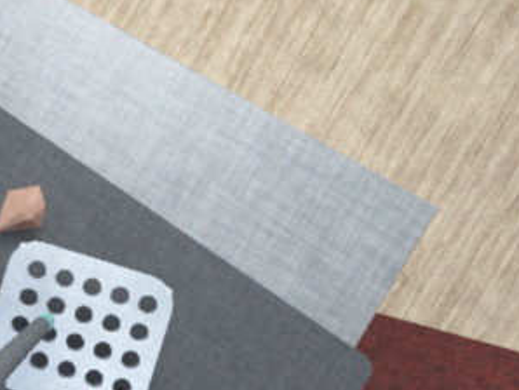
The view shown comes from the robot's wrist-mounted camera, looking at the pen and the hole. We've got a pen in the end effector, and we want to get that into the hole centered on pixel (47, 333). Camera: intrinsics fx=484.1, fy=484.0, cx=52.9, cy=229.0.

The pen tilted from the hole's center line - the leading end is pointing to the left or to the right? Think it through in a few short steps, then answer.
Leading end at (46, 320)
50 mm back along its center line: (23, 344)
If it were straight, that would be at (40, 343)
The difference has a component of 17.7 px to the left
At about 2.44 px/mm, that's 17.7 / 2.44 = 7.3 mm
Its rear end leans asin(7.3 / 50) = 8° that way, so its leading end points to the right
Answer: right
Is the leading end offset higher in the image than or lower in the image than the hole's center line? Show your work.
Leading end at (46, 320), hole at (47, 333)
Gap along the axis ≈ 23.4 mm
Pushed straight in, it lands at (48, 312)
Its miss has a component of 21.4 px toward the top of the picture
Scale that way ≈ 1.78 px/mm
Offset = 21.4 / 1.78 = 12.0 mm
Answer: higher
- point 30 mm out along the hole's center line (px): (44, 346)
